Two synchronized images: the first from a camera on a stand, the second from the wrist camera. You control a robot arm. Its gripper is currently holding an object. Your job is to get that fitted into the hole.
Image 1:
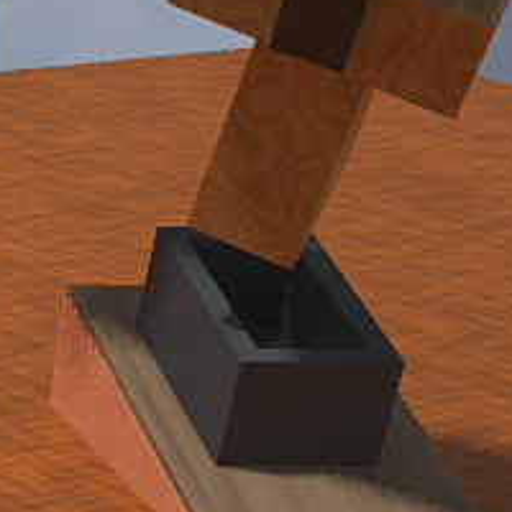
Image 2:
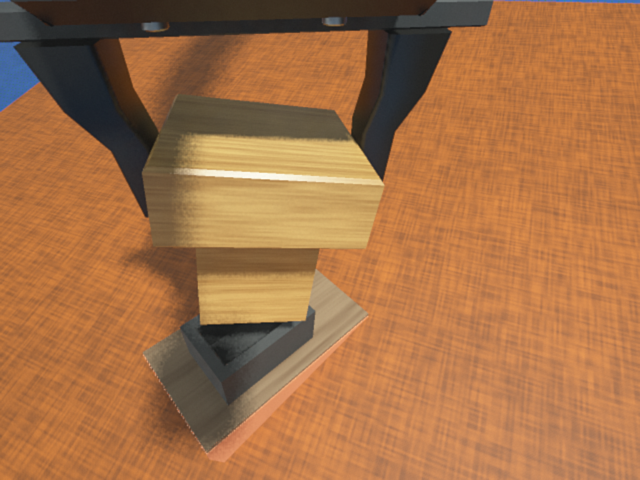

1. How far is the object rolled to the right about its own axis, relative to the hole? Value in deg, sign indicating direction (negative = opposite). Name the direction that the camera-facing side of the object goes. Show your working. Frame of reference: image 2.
Across its tip, its midline runs from [202, 302] to [301, 300]
Matched to the hole, that would run from [209, 324] to [290, 282]
So it's rolled about 34° to the left
Answer: -34

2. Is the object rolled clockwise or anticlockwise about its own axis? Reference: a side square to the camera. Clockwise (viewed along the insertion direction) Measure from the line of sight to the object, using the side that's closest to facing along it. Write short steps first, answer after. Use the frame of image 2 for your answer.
Across its tip, its midline runs from [202, 302] to [301, 300]
Square to the camera, that would run from [203, 299] to [301, 303]
So it's rolled about 5° anticlockwise
Answer: anticlockwise

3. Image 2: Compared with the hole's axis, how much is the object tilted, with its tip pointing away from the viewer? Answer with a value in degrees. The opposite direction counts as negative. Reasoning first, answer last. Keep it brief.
If it were straight, the object would be seen about 36° from end-on
It's seen about 43° from end-on
Its back end leans 43 - 36 = 7° away from the viewer, so its tip points toward the viewer
Answer: -7

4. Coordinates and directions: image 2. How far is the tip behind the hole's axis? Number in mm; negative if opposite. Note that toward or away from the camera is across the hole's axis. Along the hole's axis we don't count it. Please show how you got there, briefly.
Image 2: tip at [253, 301], hole at [249, 318]
Image 1: tip at [266, 196], hole at [277, 292]
Let g be the gap along the axis, d the offset away from image 2's camera, and s the offset to the right in image 2
s ≈ 2.7 mm
In image 2 it looks 6.6 mm out along the axis: 0.55 g + 0.84 d - 0.01 s = 6.6
In image 1 it looks 18.2 mm out along the axis: 0.88 g - 0.03 d - 0.47 s = 18.2
Solving: g = 21.9 mm, d = -6.5 mm
Answer: -6.5

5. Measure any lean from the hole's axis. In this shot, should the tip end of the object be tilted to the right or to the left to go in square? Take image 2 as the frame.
It should be tilted to the right.

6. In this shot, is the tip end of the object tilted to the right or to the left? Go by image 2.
It's tilted to the left.

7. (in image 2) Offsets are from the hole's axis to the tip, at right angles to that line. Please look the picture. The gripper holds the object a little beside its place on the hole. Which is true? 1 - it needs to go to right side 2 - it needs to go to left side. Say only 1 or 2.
2

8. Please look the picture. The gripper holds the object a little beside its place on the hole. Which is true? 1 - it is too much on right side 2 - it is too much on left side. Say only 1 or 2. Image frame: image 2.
1
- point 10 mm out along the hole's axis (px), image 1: [287, 250]
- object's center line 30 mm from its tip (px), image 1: [312, 77]
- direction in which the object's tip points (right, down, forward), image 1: [-0.19, 0.79, 0.58]
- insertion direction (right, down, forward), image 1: [-0.12, 0.88, 0.45]
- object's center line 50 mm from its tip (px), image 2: [260, 196]
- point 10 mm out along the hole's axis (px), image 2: [247, 306]
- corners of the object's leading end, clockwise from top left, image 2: [204, 283], [297, 282], [305, 320], [200, 324]
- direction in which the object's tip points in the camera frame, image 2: [-0.15, 0.79, 0.59]
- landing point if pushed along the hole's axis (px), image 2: [256, 329]
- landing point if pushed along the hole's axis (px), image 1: [244, 289]

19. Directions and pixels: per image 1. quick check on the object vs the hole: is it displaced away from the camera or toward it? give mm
toward the camera, 2.2 mm

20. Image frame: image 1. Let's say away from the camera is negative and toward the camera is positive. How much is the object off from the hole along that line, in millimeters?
+2.2 mm
